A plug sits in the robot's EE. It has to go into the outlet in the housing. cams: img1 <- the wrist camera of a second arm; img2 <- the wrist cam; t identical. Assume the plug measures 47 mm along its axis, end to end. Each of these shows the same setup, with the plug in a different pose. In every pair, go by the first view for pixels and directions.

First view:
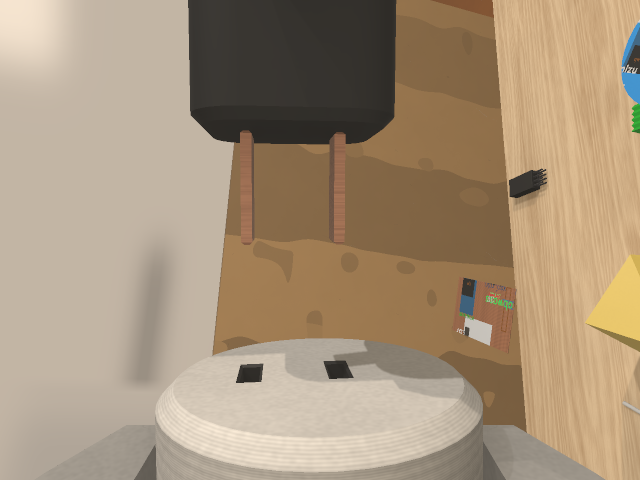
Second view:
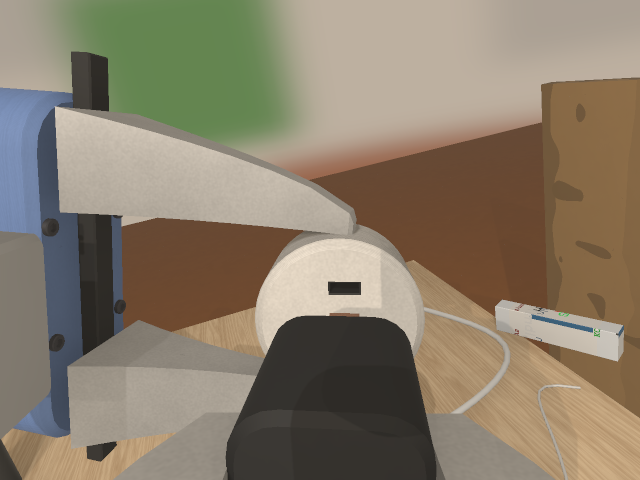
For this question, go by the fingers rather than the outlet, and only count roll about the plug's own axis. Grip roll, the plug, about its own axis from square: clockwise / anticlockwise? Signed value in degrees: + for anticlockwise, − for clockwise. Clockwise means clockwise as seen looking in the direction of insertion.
0.0
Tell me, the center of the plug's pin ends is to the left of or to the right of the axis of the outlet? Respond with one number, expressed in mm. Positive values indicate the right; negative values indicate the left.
0.0
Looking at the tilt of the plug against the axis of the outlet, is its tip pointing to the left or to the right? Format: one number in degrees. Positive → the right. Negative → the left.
-0.7
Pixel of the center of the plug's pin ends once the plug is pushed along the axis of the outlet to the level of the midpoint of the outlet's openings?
(294, 370)
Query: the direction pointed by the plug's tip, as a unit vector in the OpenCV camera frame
[0.00, 1.00, 0.08]
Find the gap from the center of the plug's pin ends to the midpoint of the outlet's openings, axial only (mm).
18.7 mm

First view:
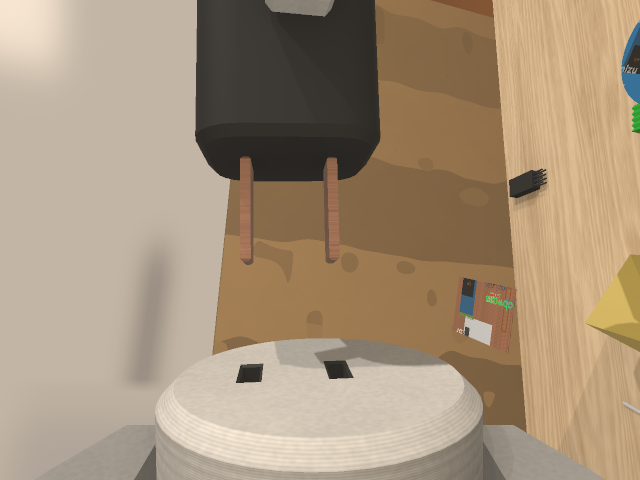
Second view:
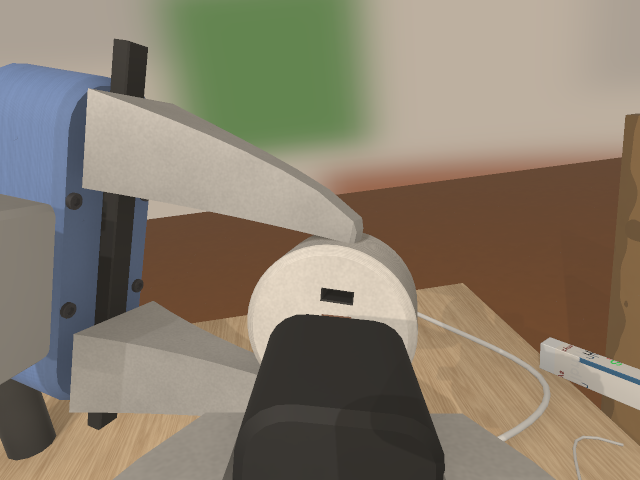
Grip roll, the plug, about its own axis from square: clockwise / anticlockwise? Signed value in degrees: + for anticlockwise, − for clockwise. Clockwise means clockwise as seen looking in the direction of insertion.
-6.0
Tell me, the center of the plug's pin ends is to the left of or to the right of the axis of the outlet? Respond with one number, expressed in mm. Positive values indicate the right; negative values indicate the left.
-0.4
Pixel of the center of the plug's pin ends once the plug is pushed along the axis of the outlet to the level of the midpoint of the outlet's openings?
(291, 366)
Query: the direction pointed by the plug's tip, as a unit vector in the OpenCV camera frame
[0.02, 0.99, -0.13]
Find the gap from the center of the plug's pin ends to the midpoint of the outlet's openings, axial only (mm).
15.6 mm
